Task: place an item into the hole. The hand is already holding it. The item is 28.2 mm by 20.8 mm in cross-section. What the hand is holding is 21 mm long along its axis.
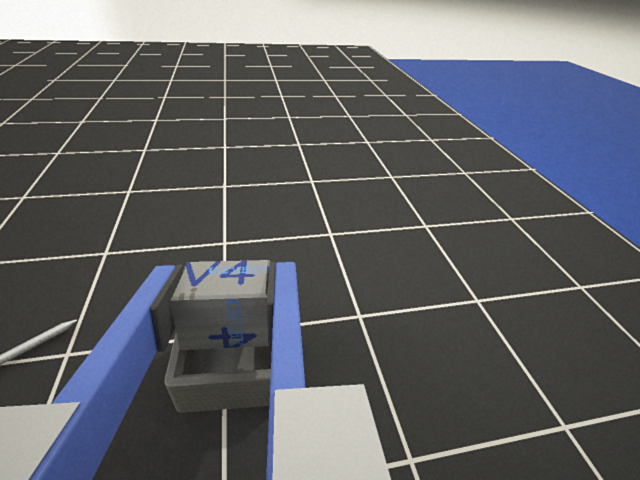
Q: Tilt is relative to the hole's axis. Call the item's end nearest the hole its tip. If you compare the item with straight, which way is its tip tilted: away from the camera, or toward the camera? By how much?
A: Toward the camera, 12 degrees
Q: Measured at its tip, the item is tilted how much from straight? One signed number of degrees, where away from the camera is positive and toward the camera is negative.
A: -12°
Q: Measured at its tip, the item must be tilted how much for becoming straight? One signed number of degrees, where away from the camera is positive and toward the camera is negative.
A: +12°
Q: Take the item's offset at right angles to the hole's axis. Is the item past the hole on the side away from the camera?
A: Yes
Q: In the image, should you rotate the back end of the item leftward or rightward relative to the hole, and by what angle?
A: Leftward, 2°
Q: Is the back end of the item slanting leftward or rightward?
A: It slants rightward.
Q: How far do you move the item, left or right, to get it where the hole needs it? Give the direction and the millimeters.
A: 1 mm left
